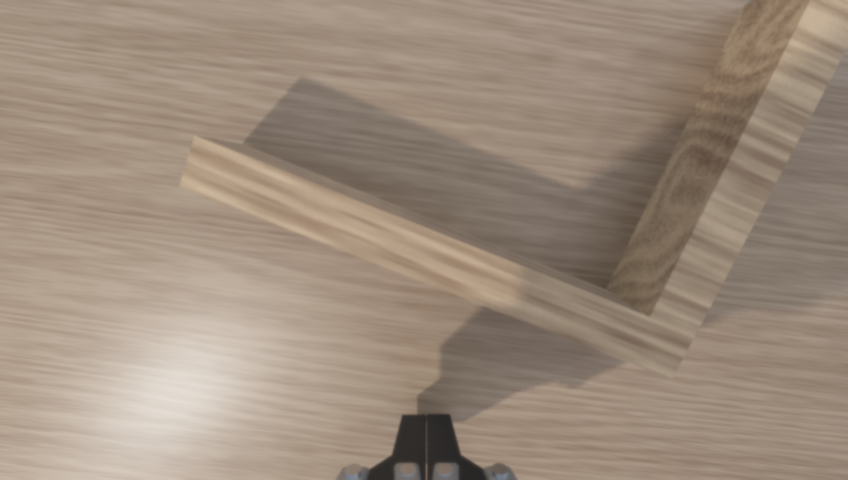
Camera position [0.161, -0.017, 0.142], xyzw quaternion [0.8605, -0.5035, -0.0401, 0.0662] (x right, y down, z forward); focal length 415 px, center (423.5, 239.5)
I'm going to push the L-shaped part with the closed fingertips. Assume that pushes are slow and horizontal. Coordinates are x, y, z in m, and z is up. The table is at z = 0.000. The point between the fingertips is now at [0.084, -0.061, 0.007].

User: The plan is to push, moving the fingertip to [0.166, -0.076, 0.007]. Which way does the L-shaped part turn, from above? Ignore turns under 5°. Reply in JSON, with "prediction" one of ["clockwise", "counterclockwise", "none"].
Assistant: {"prediction": "counterclockwise"}
